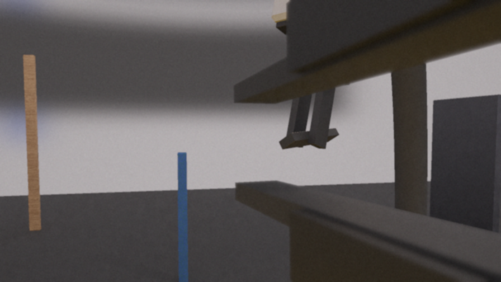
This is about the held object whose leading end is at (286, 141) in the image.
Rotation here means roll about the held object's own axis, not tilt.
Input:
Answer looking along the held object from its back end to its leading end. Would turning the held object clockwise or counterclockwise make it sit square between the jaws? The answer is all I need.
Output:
counterclockwise
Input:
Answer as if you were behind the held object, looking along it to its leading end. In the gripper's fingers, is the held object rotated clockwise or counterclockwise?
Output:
clockwise
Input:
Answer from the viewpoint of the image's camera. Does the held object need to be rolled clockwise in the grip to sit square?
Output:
yes
